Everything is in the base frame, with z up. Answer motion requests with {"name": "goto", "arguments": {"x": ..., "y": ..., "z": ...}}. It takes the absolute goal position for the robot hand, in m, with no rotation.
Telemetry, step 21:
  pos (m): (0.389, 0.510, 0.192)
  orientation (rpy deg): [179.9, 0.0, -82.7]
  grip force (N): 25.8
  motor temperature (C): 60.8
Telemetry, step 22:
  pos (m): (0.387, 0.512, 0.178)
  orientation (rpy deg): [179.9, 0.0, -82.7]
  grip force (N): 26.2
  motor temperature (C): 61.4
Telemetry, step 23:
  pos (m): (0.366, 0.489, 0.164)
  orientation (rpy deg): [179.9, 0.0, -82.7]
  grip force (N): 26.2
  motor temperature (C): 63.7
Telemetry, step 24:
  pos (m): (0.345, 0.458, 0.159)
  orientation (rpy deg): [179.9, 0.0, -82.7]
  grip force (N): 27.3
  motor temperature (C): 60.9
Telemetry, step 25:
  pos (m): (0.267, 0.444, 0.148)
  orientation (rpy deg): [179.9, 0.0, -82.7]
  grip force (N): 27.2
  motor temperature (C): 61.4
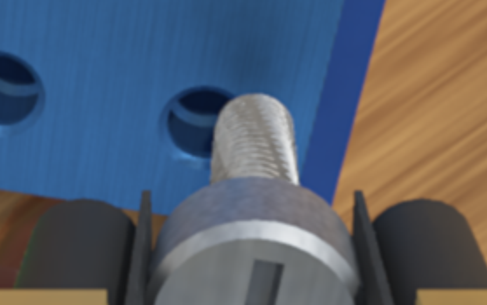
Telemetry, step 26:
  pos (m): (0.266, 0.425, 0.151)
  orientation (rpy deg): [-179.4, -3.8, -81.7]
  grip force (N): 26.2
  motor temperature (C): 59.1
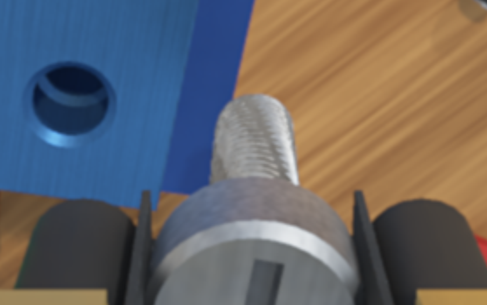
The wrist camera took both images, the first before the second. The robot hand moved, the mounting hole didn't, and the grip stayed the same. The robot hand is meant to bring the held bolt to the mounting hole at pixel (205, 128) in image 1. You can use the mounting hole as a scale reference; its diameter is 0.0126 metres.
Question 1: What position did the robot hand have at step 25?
(0.267, 0.444, 0.148)
